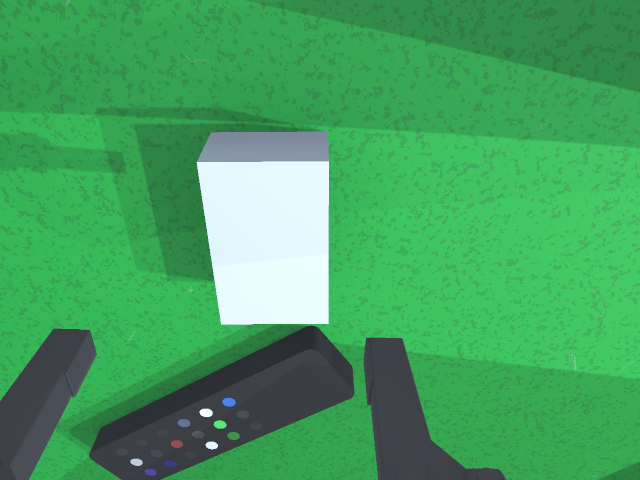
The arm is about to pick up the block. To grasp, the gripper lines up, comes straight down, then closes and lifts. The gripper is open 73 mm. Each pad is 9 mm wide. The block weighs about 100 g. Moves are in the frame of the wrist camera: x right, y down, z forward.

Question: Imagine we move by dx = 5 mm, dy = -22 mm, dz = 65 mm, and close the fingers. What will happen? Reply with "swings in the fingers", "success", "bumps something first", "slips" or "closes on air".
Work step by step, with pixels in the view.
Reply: Open fingertips: [178, 253] and [361, 259]
Their height above the table: 33 mm
Way in: clear.
Between the pads: nothing. They close 3 mm short of it.
Answer: closes on air
